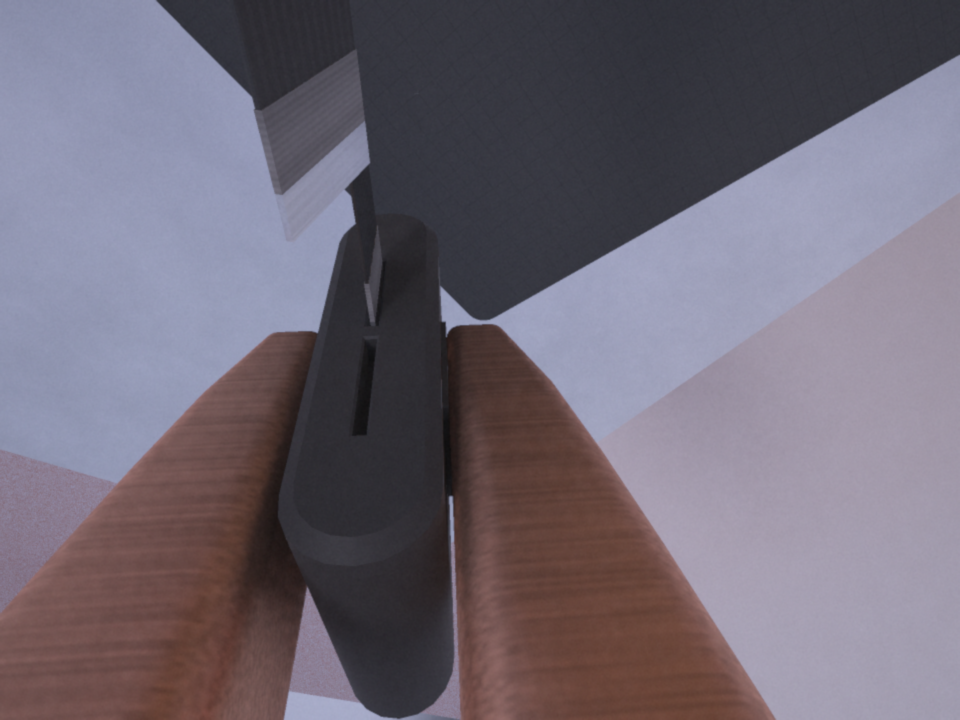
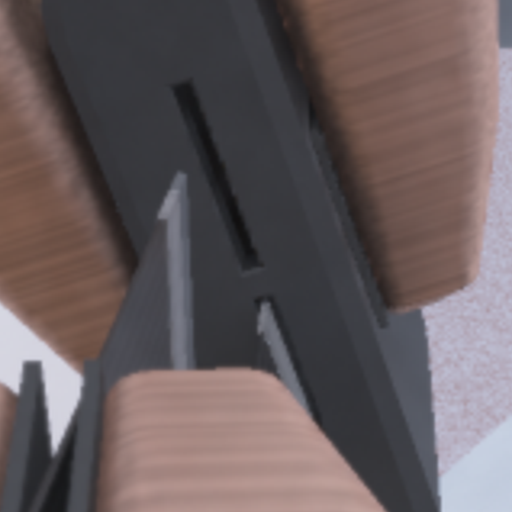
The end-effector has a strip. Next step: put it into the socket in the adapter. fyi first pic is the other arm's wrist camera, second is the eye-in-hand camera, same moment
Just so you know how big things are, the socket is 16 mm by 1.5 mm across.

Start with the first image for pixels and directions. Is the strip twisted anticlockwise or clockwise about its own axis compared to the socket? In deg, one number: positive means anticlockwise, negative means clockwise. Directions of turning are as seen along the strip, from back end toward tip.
-19
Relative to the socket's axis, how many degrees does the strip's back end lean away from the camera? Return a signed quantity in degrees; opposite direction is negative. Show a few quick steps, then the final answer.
If it were straight, the strip would be seen about 65° from end-on
It's seen about 63° from end-on
Its back end leans 65 - 63 = 2° nearer to the camera, so its tip points further from the camera
=> -2
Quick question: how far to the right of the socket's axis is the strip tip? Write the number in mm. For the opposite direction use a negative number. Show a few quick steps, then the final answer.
Tip at (332, 197), socket at (365, 381)
Gap along the axis ≈ 22.9 mm
Pushed straight in, it lands at (366, 383)
Its miss has a component of 1.1 px to the right
Scale that way ≈ 8.77 px/mm
Offset = 1.1 / 8.77 = 0.1 mm
=> 0.1
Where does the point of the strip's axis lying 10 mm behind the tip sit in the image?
(311, 75)
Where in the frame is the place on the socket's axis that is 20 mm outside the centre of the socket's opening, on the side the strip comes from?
(336, 225)
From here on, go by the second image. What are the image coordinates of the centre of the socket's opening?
(216, 180)
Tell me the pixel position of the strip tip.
(186, 281)
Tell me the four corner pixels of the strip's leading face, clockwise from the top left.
(177, 173), (186, 173), (195, 383), (186, 383)
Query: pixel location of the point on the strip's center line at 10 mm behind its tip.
(167, 335)
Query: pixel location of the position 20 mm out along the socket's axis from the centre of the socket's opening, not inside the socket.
(195, 270)
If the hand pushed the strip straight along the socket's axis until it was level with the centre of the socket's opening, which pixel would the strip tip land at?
(212, 176)
